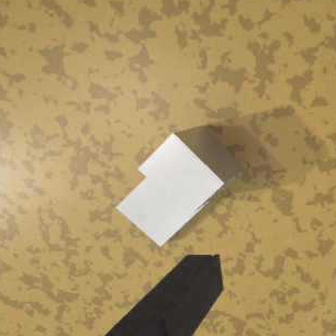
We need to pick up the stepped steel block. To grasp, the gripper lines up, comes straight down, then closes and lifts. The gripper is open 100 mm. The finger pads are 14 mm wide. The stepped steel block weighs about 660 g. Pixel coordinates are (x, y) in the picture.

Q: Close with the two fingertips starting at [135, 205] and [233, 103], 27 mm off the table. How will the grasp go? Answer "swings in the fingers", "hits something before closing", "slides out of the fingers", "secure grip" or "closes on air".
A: secure grip
